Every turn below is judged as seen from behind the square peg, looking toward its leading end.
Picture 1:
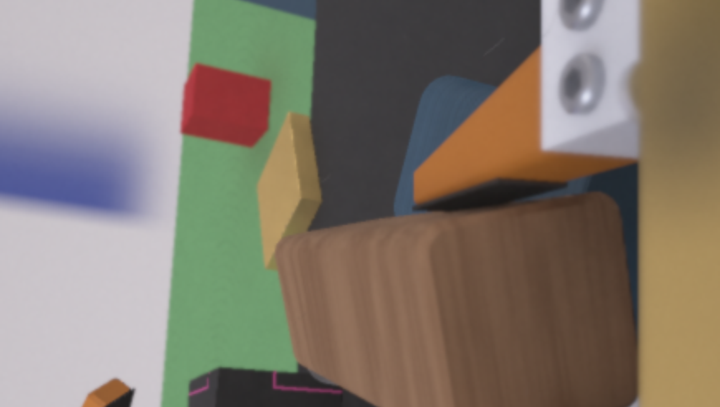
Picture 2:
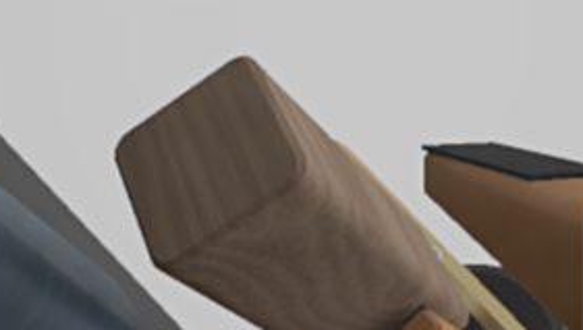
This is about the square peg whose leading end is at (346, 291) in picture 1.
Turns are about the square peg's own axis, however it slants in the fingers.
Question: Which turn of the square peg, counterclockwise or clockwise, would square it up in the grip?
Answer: clockwise
